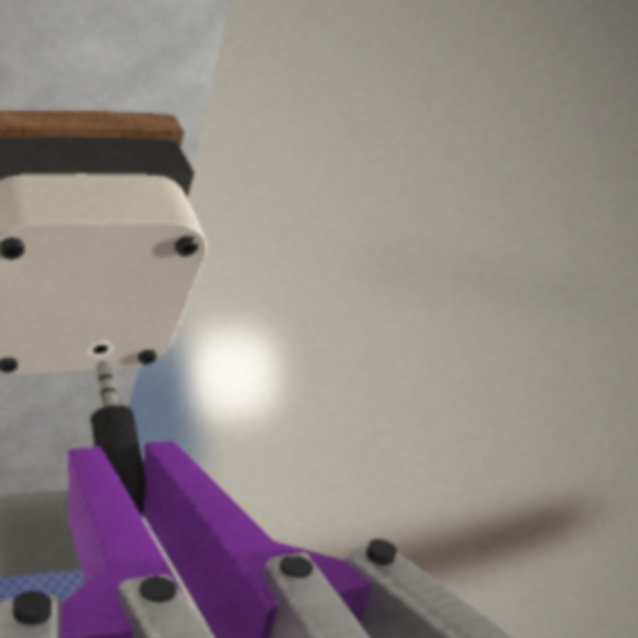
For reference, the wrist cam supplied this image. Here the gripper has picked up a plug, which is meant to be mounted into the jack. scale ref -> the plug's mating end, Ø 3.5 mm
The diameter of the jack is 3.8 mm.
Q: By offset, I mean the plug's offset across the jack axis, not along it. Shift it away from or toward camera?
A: Away

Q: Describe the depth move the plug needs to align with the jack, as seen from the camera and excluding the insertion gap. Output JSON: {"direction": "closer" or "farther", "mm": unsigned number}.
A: {"direction": "farther", "mm": 3}

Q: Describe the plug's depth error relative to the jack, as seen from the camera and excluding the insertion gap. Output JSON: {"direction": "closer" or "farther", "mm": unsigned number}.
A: {"direction": "closer", "mm": 3}

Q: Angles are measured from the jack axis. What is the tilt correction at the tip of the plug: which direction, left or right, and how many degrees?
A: Left, 2°

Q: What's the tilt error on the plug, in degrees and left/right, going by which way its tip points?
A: 2° right
